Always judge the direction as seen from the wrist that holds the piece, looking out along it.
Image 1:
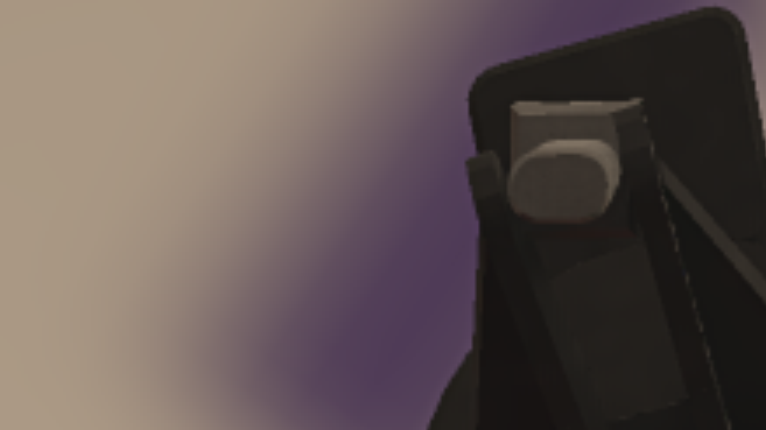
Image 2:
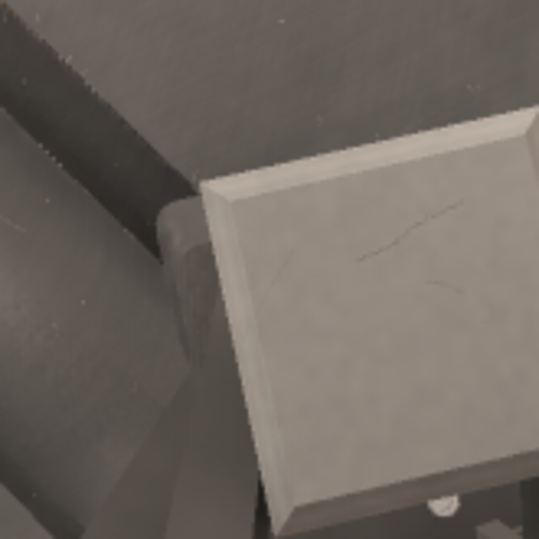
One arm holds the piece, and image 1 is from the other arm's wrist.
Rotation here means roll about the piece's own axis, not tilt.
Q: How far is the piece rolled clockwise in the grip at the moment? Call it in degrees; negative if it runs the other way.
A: -16
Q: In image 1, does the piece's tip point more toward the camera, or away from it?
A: Toward
